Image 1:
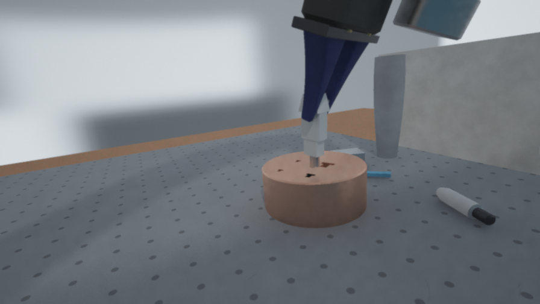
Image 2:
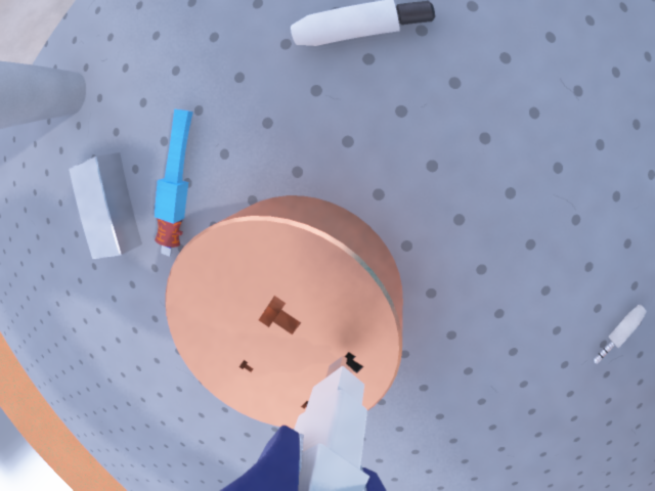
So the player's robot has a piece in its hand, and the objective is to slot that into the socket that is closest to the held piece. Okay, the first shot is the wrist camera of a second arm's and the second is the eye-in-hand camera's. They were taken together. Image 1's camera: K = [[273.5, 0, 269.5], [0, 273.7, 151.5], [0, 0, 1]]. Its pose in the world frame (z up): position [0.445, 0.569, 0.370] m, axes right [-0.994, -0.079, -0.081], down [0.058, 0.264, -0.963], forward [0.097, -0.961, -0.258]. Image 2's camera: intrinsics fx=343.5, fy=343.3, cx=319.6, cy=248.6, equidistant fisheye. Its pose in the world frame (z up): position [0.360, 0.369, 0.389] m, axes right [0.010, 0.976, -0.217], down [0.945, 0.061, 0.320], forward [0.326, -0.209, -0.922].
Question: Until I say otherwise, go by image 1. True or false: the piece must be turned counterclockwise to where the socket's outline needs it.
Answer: True

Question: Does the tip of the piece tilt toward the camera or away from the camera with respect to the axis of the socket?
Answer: Away

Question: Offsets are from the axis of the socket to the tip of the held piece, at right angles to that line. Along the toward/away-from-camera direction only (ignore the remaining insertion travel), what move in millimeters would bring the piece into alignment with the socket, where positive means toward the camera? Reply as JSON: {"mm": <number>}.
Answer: {"mm": 2}

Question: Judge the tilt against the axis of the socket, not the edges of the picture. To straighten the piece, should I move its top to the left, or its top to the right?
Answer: Top to the left
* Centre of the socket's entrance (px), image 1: (309, 175)
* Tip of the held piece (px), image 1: (313, 166)
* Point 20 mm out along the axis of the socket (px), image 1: (308, 151)
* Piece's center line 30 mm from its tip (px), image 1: (313, 130)
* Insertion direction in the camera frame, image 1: [0.08, 0.96, 0.26]
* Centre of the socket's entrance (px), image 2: (351, 364)
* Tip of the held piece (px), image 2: (343, 366)
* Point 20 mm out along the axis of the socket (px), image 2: (342, 402)
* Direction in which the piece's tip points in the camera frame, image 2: [0.18, -0.28, 0.94]
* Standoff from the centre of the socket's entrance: 7 mm
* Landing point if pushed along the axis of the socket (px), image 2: (346, 354)
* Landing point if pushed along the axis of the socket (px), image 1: (314, 174)

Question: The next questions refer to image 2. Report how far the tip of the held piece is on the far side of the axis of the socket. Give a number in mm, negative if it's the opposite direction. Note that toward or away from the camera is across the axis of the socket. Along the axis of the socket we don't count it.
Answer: -4
